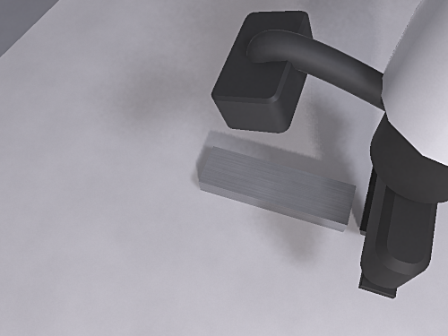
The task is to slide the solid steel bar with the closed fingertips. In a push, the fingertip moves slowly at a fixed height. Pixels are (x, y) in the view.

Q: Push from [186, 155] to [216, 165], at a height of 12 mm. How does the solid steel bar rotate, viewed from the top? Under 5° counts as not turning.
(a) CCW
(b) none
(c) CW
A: b
